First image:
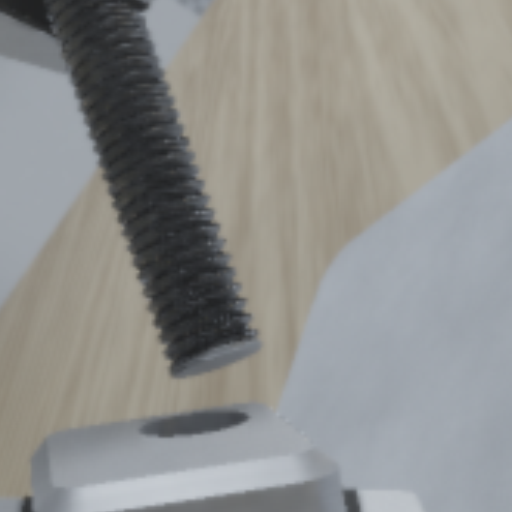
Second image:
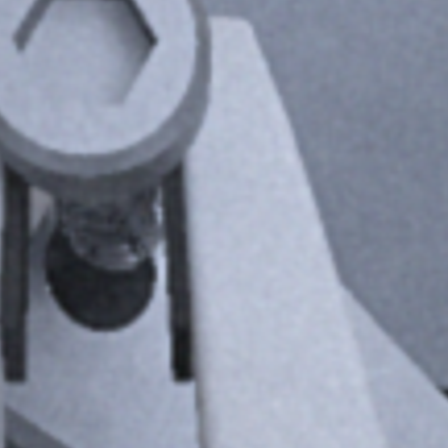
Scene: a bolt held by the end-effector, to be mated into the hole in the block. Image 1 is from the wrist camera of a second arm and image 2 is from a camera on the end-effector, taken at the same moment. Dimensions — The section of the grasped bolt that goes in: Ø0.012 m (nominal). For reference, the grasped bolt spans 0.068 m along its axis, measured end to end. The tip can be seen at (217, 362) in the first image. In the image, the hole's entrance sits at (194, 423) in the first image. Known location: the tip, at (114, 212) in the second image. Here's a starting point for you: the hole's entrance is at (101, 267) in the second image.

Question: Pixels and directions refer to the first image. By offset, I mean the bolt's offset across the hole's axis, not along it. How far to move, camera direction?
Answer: 3.0 mm toward the camera.

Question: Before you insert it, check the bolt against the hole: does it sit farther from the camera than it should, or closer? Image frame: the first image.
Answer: Farther

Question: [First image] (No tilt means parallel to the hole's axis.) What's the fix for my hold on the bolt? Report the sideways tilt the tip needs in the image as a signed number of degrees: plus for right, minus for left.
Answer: -11°

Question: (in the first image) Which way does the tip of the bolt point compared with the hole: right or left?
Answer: Right

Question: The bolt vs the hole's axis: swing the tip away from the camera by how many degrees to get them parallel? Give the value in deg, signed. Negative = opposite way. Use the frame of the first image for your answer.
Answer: 16

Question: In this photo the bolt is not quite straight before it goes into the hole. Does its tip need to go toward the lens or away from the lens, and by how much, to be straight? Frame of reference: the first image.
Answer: Away from the lens, 16°

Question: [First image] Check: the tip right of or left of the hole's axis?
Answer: Right

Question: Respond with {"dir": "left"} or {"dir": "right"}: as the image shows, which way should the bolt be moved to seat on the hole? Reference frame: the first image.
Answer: {"dir": "left"}

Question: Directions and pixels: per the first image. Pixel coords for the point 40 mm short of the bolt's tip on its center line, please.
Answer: (112, 63)

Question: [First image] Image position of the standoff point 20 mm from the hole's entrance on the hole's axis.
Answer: (169, 250)

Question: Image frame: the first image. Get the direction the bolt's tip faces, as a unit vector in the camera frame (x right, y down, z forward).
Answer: [0.30, 0.90, -0.32]

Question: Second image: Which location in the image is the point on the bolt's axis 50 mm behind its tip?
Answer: (95, 99)

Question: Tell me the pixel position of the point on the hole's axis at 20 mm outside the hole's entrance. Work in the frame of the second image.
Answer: (161, 238)

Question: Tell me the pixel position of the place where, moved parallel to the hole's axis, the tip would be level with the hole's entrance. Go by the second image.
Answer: (97, 221)

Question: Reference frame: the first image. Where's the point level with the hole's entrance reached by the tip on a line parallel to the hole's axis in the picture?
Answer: (224, 414)

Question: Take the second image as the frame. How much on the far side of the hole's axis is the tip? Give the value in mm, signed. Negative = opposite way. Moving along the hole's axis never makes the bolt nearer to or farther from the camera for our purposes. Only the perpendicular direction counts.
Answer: 1.9

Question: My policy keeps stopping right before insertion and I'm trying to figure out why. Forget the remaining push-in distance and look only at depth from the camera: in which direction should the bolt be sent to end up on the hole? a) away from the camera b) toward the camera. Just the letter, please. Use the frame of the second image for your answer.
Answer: b

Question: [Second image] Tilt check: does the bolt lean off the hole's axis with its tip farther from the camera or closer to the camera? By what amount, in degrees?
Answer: Farther, 18 degrees

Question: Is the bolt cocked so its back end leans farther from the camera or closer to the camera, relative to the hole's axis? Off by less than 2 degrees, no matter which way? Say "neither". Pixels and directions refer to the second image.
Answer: Closer
